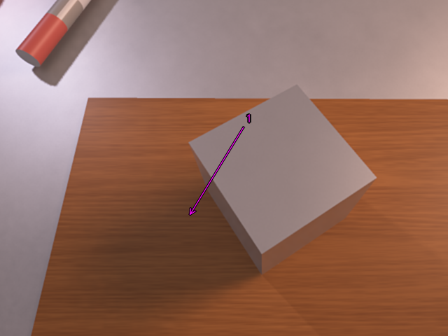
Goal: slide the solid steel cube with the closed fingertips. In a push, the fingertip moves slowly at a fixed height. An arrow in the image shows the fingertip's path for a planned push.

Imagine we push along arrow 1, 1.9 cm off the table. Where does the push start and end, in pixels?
From (243, 127) to (190, 214)

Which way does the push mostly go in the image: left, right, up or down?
down

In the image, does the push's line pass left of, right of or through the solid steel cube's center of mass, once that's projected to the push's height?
Left of it

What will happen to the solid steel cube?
It slides, and turns counterclockwise by about 25° (seen from above).
